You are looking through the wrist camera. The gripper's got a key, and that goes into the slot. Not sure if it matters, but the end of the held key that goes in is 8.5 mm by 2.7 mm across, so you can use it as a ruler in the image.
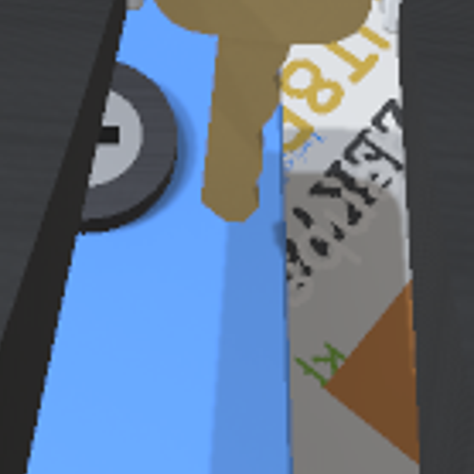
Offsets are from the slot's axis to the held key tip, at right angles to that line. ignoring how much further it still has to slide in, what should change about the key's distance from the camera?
make it farther
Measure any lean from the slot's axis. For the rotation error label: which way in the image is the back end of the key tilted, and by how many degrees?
Right, 2°
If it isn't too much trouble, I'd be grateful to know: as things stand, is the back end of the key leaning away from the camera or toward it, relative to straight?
Away
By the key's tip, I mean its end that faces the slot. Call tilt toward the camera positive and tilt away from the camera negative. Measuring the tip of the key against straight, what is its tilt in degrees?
+13°
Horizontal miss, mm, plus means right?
19 mm
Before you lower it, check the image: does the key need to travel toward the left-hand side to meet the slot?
Yes
